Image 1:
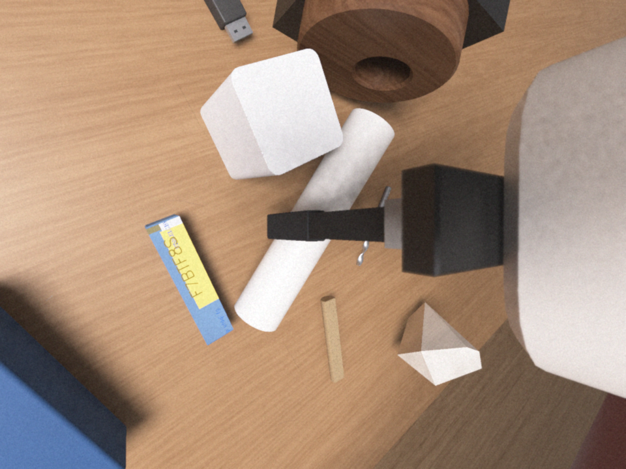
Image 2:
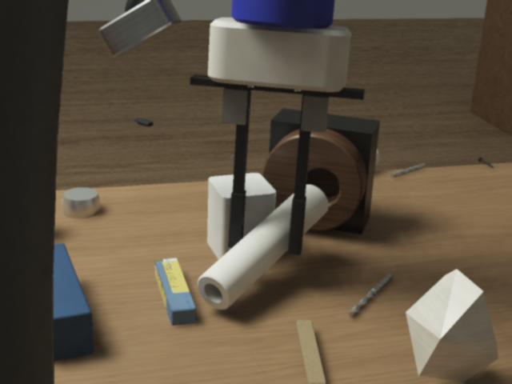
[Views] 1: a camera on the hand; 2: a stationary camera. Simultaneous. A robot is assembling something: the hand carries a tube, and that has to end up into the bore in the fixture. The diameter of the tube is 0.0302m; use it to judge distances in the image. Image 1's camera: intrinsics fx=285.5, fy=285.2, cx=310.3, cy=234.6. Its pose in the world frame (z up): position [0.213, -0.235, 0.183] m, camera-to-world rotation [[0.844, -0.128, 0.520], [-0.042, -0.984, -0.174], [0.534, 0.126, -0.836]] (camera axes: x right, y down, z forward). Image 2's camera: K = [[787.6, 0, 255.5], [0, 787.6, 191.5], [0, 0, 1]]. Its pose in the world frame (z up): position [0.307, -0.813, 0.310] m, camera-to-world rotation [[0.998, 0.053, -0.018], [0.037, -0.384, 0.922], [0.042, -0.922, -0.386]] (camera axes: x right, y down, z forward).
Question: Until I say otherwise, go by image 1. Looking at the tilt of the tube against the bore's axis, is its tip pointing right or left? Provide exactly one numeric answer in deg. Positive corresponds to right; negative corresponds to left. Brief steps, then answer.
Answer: Tip at (372, 124)
50 mm back along its center line: (329, 195)
If it were straight, that would be at (356, 205)
The difference has a component of 28.7 px left
At about 1.63 px/mm, that's 28.7 / 1.63 = 17.6 mm
Its tail end leans asin(17.6 / 50) = 21° that way, so its tip points right
Answer: +21

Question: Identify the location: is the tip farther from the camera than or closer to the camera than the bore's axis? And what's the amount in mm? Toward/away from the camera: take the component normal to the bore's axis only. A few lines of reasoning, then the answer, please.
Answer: Image 1: tip at (372, 124), bore at (381, 75)
Image 2: tip at (312, 200), bore at (320, 187)
Let g be the gap along the axis, d the offset away from image 1's camera, and s the offset to the right in image 1
s ≈ 0.1 mm
In image 1 it looks 26.5 mm out along the axis: 0.88 g + 0.48 d = 26.5
In image 2 it looks 0.2 mm across the axis (right is positive): 0.92 d + 0.39 s = 0.2
Solving: g = 30.0 mm, d = 0.2 mm
Answer: Farther, 0.2 mm

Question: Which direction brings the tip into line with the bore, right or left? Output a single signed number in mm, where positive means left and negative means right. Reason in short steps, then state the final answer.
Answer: Tip at (372, 124), bore at (381, 75)
Gap along the axis ≈ 30.1 mm
Pushed straight in, it lands at (381, 75)
Its miss has a component of 0.2 px right
Scale that way ≈ 1.67 px/mm
Offset = 0.2 / 1.67 = 0.1 mm
Answer: +0.1
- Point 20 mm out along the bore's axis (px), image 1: (375, 108)
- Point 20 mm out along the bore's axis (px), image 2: (315, 196)
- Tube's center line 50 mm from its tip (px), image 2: (280, 230)
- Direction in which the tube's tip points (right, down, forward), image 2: [0.57, -0.47, 0.67]
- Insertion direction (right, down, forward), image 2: [0.30, -0.36, 0.89]
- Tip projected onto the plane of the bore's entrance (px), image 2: (320, 187)
